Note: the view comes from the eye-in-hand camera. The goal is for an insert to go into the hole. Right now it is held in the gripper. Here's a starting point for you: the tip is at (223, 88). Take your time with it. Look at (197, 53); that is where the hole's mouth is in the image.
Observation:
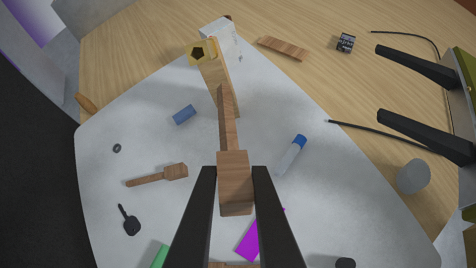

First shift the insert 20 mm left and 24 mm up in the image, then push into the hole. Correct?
Not yet. Swing the insert's back end 5° left and 21° up in the image, pivoting on its tip. Twist it 15° counterclockwise, as seen from its back end. Then make that move, and push it straight in.
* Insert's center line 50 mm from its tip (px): (229, 140)
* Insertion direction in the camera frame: [0.00, -0.41, 0.91]

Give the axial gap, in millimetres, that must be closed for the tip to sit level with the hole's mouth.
Can't tell exactly when looking along the axis: probably 14 to 33 mm. A look from the side would help.
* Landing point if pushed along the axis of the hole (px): (224, 83)
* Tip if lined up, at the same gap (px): (193, 54)
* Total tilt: 22°
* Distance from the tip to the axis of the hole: 32 mm
